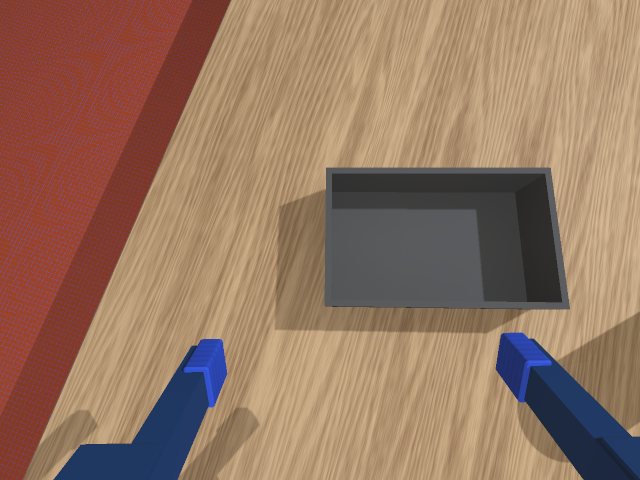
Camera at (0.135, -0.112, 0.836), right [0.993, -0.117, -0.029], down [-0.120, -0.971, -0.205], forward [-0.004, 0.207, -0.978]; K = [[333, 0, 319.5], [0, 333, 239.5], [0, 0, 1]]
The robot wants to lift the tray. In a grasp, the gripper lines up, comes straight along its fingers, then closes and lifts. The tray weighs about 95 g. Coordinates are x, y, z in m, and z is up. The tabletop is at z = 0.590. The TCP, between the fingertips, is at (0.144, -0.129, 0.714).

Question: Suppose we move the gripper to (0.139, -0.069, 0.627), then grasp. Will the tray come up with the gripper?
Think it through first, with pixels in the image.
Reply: Open fingertips: (255, 242) and (401, 238)
Their height above the table: 0.037 m
Way in: clear.
The fingers overlap it by 0.006 m from their tips.
Width at the pads: 0.004 m
Once gripped, the pads press on it head-on.
Weight: about 95 g
Center of mass: (429, 242)
The pads can hold that.
Answer: Yes
